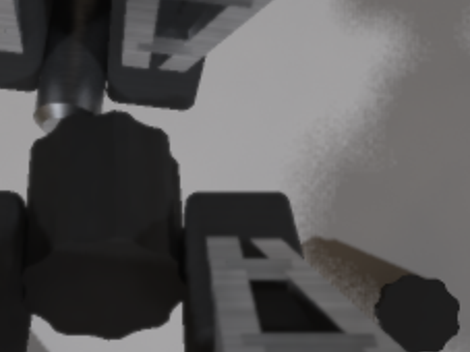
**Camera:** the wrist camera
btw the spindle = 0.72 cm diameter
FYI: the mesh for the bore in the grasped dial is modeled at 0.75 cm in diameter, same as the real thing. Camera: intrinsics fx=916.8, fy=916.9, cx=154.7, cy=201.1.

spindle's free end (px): [65, 129]
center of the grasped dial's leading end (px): [103, 163]
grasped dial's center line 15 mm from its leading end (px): [104, 277]
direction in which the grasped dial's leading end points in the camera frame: [-0.04, -0.73, 0.68]
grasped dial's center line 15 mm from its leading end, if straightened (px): [86, 299]
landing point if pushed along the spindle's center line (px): [107, 135]
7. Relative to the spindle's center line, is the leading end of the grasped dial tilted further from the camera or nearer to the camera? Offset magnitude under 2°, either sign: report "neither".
further
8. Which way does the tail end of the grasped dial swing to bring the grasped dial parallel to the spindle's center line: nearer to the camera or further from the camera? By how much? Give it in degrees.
further, 19°
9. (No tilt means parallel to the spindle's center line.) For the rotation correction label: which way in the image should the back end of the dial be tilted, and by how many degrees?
Left, 5°
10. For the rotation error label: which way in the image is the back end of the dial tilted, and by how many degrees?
Right, 5°
